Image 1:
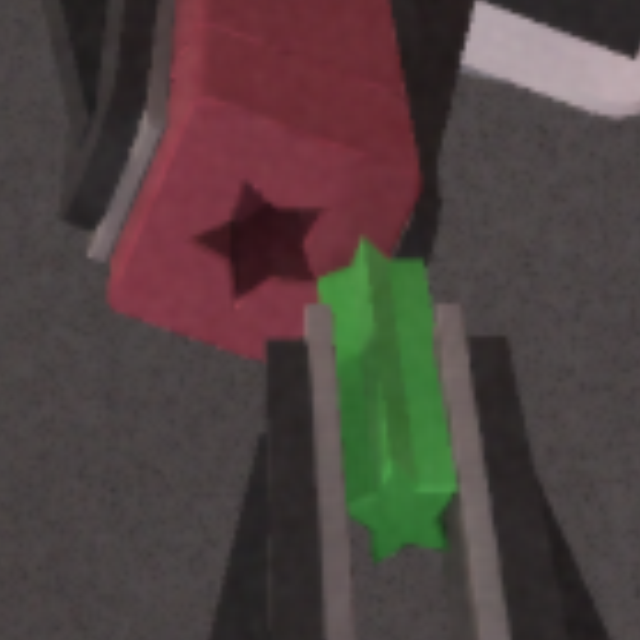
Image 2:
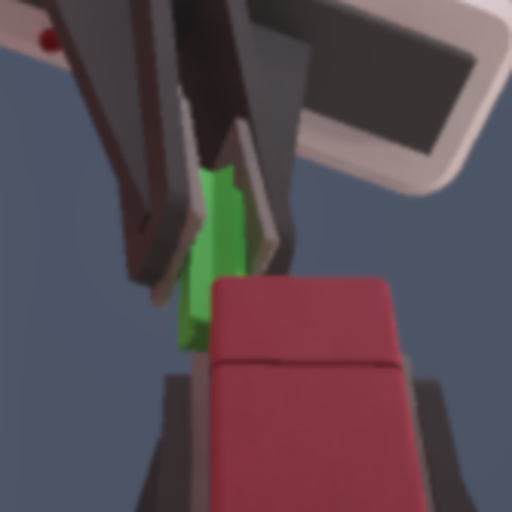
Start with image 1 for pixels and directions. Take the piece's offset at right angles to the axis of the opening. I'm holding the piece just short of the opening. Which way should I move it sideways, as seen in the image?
Left.
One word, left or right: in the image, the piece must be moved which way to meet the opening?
left
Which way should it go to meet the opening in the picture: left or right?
Left
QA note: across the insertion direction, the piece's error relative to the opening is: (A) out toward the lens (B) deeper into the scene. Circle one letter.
B
